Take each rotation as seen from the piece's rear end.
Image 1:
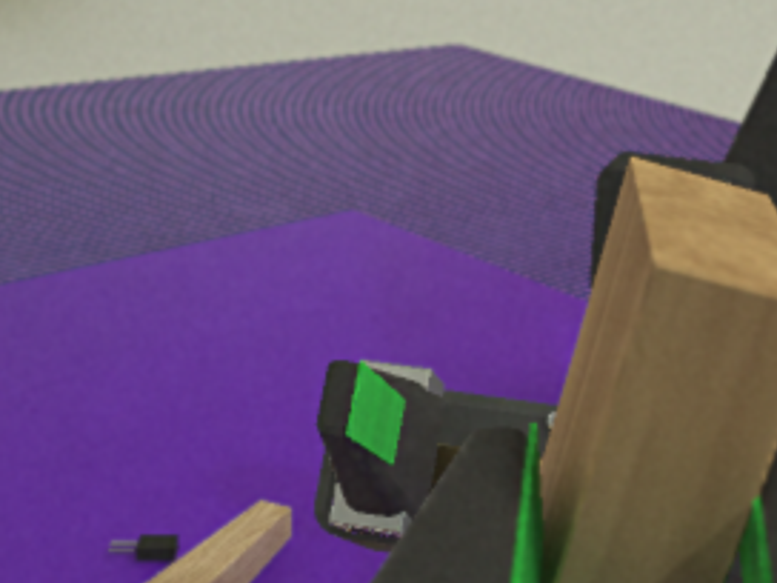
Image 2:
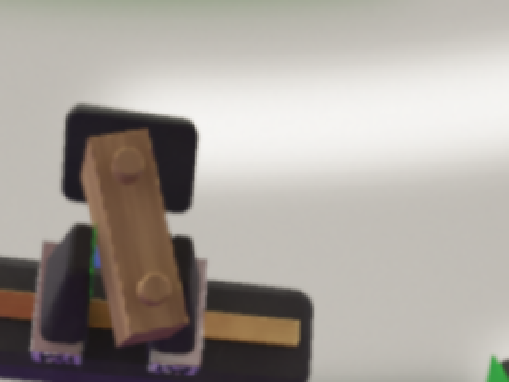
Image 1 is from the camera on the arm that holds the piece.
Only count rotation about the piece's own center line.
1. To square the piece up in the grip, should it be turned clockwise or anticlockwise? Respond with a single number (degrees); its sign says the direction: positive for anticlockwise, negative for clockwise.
17
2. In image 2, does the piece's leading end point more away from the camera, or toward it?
toward
